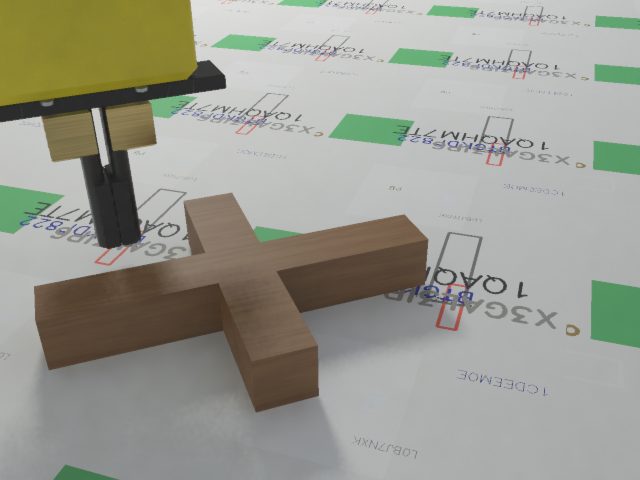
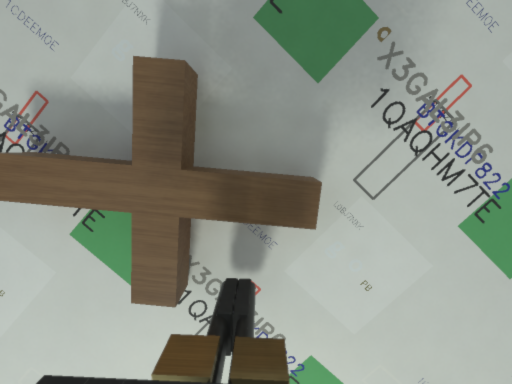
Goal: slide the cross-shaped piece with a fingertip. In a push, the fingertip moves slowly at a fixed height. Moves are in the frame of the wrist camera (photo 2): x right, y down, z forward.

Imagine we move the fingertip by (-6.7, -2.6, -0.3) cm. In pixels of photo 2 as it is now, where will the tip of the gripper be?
(106, 246)

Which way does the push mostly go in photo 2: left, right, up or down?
left

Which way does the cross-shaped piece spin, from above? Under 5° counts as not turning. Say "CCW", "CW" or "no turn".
CW

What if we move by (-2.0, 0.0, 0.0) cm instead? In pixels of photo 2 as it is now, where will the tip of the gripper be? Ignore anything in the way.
(200, 295)
